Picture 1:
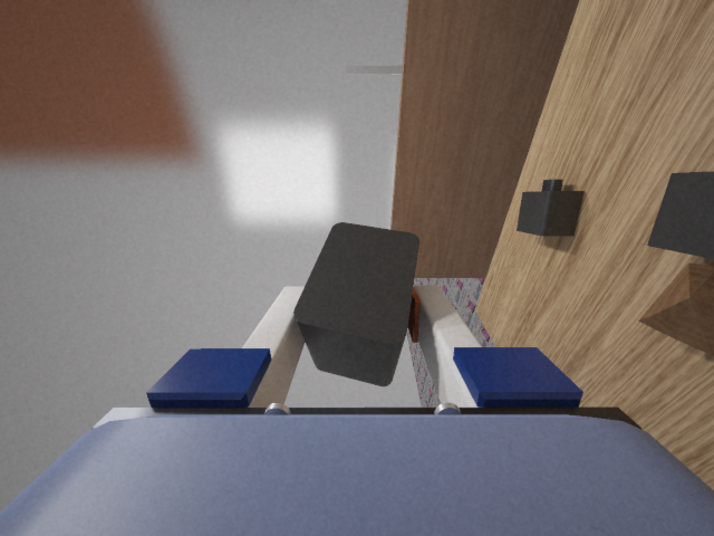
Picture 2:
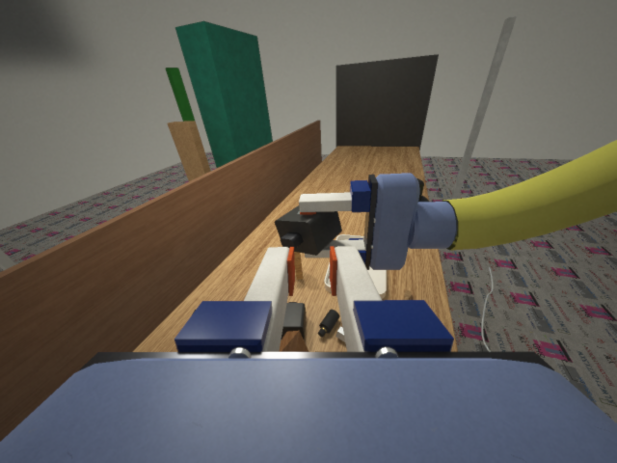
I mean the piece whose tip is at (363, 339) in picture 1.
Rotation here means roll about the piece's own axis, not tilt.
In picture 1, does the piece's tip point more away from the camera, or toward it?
Away

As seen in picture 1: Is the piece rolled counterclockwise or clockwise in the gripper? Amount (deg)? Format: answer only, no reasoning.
Clockwise, 14°
